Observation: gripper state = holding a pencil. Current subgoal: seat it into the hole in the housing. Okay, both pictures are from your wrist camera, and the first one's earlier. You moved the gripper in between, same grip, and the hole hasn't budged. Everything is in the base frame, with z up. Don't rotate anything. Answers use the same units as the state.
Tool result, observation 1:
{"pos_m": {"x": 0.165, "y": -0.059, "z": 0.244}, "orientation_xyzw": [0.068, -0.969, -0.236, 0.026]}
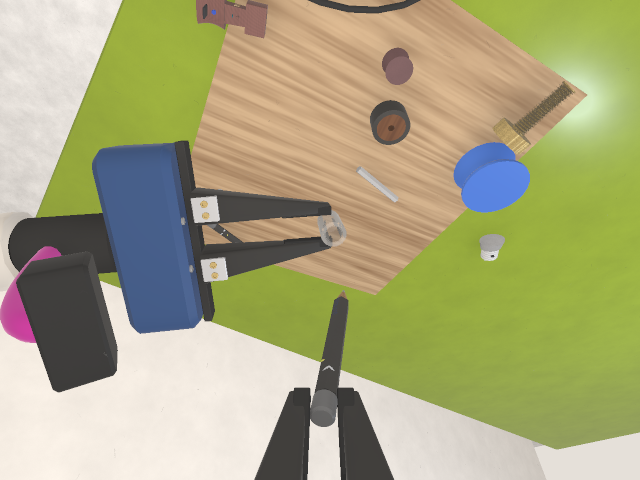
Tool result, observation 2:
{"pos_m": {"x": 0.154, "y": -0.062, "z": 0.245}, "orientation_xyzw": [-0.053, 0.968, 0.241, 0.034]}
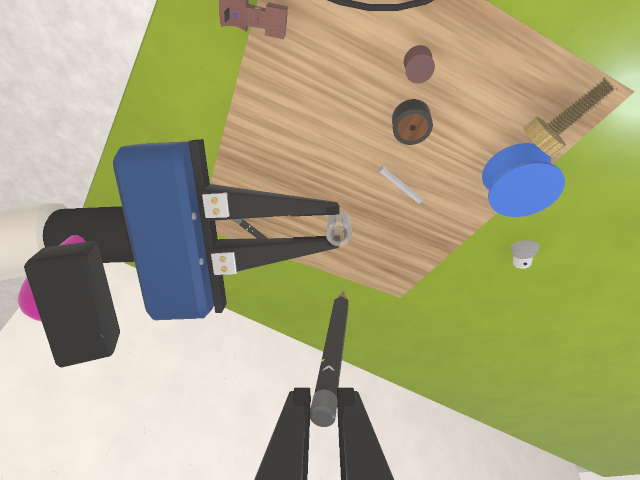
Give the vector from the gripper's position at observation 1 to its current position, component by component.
{"x": -0.011, "y": -0.003, "z": 0.001}
